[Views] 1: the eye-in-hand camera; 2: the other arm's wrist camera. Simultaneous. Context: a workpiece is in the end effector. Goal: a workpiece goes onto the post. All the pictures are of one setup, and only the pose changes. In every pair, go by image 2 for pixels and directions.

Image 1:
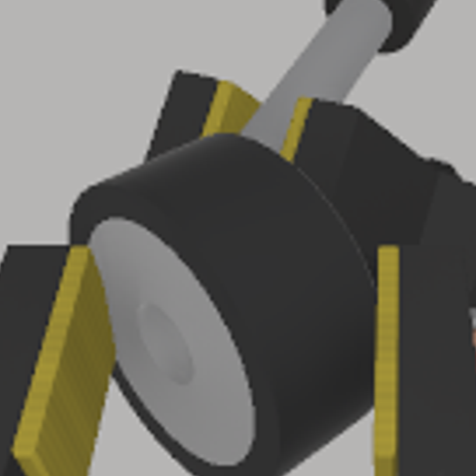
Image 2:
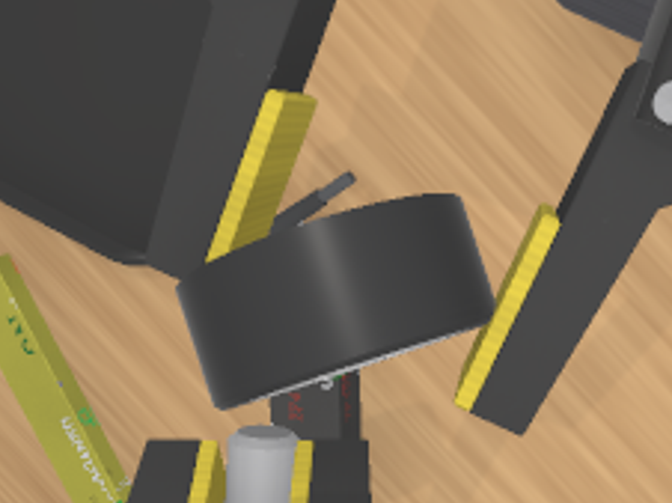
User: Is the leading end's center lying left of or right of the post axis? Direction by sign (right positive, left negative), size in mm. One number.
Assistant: 12.4
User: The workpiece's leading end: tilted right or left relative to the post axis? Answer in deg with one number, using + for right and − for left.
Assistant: 22
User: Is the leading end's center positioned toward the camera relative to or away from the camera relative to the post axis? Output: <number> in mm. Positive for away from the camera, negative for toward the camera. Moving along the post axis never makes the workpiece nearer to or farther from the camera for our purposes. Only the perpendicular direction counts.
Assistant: -1.4
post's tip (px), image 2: x=264, y=431

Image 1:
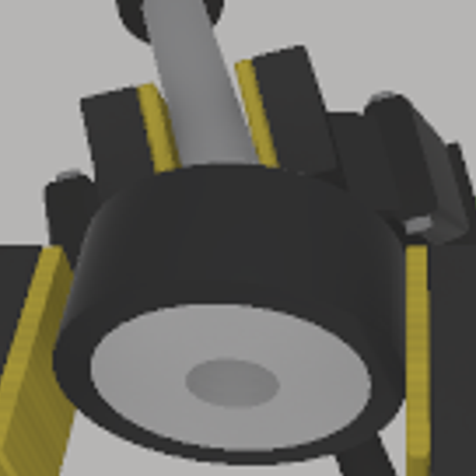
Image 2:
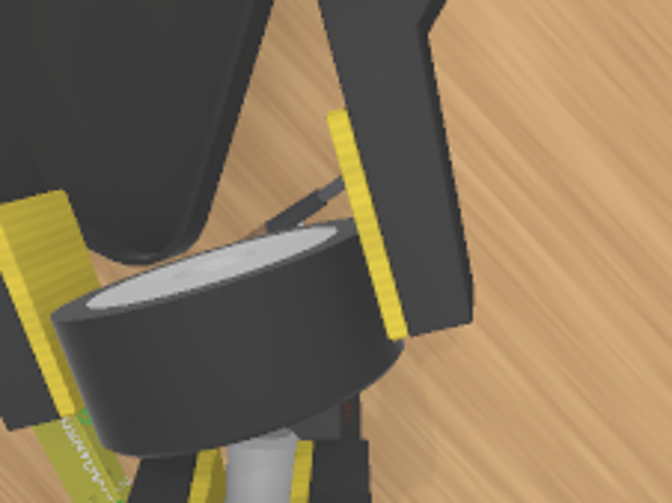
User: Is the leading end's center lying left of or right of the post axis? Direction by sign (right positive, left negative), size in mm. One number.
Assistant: -1.4
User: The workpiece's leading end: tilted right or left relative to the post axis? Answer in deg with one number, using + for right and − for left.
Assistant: 20
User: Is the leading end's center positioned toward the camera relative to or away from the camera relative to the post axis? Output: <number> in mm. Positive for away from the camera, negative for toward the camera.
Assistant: -5.9
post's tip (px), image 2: x=264, y=431
